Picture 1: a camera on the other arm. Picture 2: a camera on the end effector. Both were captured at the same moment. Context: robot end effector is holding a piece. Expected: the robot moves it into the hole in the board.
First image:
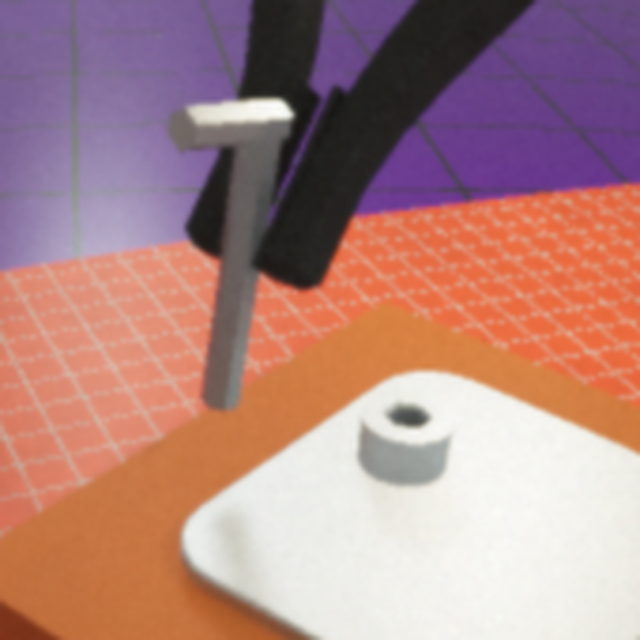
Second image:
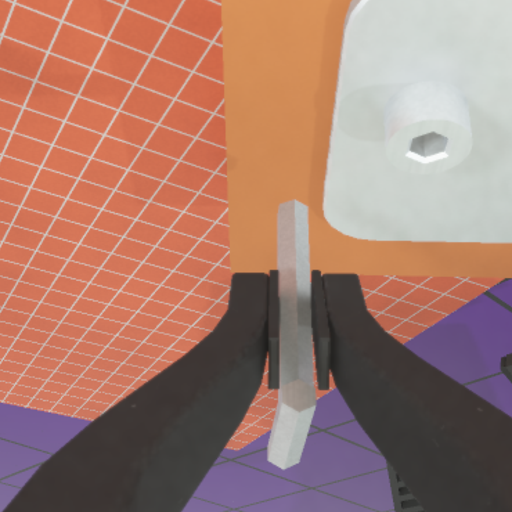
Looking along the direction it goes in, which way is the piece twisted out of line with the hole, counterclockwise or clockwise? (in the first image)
It's twisted 6° clockwise out of line.
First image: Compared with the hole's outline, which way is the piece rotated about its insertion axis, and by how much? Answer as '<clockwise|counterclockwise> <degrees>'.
clockwise 6
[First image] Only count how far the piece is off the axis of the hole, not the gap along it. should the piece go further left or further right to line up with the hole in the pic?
further right
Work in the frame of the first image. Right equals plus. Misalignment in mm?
-29.7 mm
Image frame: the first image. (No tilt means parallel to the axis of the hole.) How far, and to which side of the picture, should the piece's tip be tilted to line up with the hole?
6° to the right
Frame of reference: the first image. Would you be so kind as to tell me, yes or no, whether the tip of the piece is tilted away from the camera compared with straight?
No
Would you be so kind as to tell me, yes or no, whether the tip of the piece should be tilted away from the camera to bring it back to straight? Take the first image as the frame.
Yes
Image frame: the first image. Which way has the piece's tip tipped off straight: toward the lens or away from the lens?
Toward the lens, by 8°.
